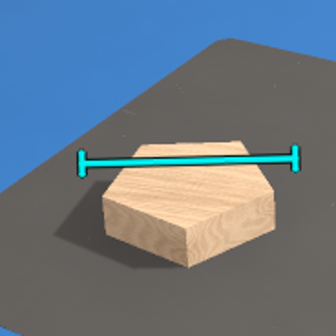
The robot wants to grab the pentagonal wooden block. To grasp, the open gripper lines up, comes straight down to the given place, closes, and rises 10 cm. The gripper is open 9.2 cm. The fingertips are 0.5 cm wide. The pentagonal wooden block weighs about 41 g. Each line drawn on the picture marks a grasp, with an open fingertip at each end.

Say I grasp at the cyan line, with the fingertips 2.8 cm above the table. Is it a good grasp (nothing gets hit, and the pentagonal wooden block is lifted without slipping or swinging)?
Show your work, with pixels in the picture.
Open fingertips: [81, 163] and [295, 158]
Way in: clear.
Between the pads: nothing. They close 0.9 cm short of it.
Answer: No.
